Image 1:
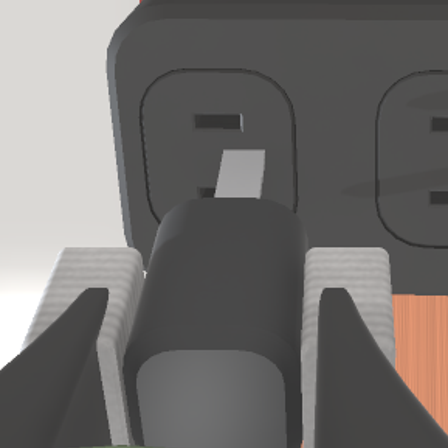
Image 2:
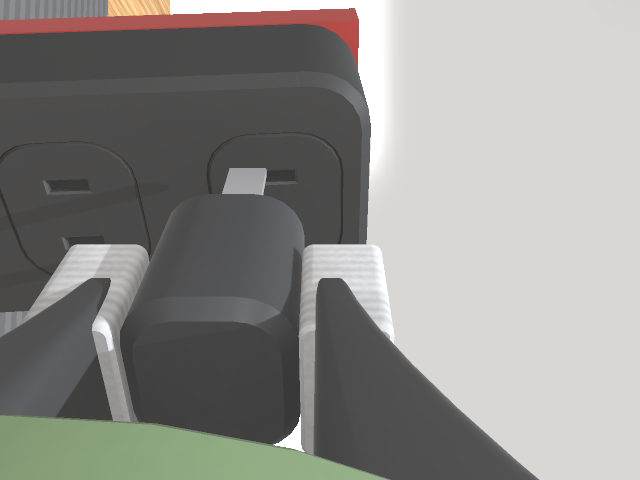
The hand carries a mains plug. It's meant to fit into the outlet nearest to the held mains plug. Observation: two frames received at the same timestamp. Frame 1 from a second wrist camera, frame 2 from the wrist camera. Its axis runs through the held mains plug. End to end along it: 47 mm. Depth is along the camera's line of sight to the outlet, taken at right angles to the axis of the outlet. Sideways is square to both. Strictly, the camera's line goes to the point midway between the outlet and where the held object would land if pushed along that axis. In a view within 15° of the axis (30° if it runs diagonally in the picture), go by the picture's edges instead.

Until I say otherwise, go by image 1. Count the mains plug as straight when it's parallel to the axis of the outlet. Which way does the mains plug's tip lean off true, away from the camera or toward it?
Toward
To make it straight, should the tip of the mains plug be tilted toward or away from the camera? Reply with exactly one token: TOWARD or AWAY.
AWAY
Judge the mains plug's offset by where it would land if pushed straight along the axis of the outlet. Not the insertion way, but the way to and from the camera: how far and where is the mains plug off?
1 mm too far from the camera
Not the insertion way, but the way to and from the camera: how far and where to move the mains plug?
1 mm closer to the camera
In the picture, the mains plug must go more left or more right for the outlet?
More left
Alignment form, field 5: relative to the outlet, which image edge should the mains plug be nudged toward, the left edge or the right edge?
Left edge
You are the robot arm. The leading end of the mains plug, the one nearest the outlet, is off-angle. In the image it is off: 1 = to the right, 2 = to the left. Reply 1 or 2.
2
